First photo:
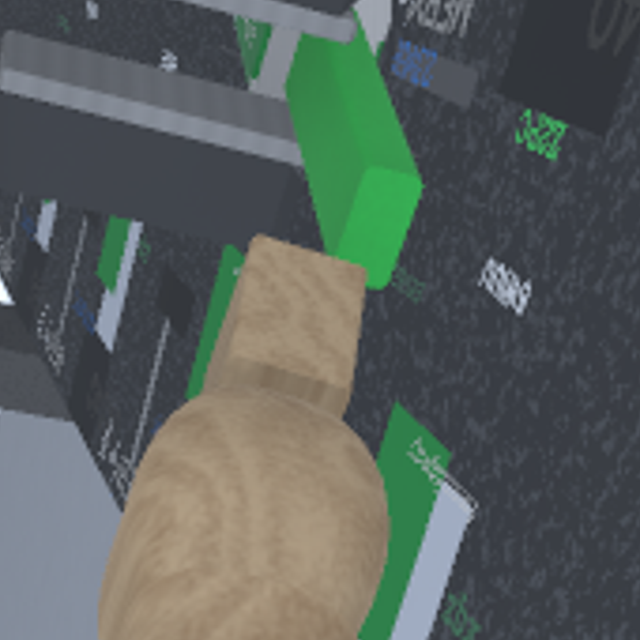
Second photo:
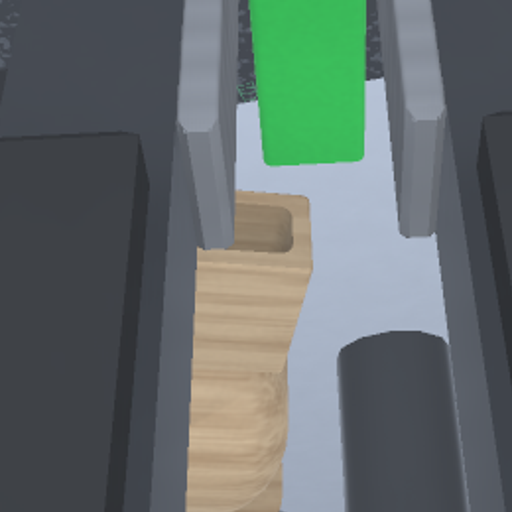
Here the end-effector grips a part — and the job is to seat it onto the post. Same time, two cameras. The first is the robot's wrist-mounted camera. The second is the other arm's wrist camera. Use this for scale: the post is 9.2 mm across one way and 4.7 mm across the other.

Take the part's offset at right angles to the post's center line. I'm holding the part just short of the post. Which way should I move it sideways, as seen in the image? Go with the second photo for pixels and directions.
Right.

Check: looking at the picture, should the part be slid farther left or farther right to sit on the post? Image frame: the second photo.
Farther right

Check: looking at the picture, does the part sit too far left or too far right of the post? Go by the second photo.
Too far left

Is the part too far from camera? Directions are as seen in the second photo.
No

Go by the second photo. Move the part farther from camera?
Yes

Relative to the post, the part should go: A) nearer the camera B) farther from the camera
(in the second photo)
B

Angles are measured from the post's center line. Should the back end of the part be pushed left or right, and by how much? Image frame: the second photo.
Right, 13°

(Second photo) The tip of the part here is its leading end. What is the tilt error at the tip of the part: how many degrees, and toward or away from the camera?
7° away from the camera
